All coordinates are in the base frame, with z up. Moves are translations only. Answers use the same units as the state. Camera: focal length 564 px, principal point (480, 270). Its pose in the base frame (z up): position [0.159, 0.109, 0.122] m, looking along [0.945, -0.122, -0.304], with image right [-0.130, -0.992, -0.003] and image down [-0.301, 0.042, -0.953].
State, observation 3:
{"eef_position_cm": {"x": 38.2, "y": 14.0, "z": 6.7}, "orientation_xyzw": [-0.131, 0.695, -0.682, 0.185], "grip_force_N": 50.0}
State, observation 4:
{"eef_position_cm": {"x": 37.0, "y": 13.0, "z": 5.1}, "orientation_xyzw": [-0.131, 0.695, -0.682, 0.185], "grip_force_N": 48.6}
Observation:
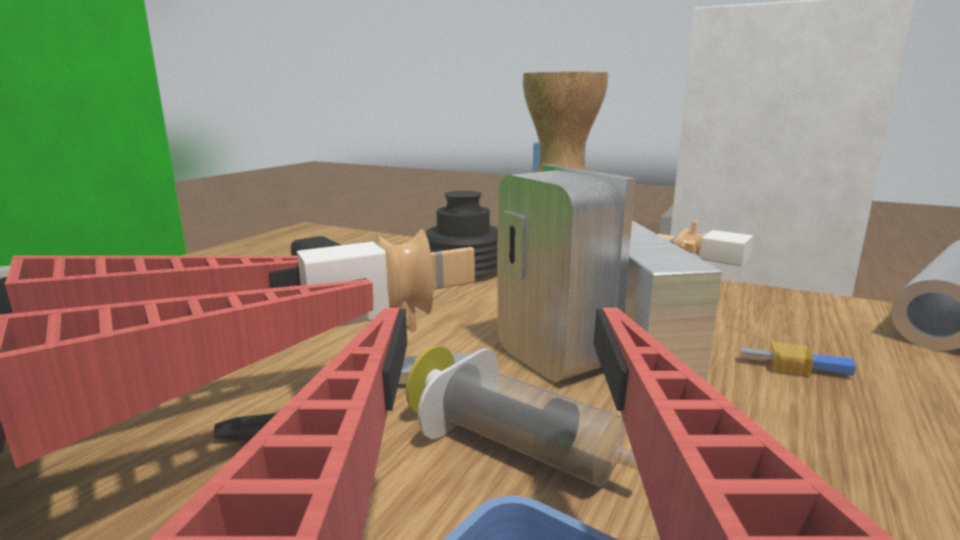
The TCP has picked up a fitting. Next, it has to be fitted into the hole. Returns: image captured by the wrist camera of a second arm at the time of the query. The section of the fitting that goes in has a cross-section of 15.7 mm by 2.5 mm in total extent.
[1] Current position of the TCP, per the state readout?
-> {"x": 37.0, "y": 13.0, "z": 5.1}
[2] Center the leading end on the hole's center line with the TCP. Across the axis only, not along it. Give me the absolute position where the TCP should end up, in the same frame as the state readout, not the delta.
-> {"x": 37.4, "y": 13.2, "z": 5.6}
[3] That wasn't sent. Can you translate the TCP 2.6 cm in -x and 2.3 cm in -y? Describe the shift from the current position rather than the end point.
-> {"x": -2.6, "y": -2.3, "z": 0.0}
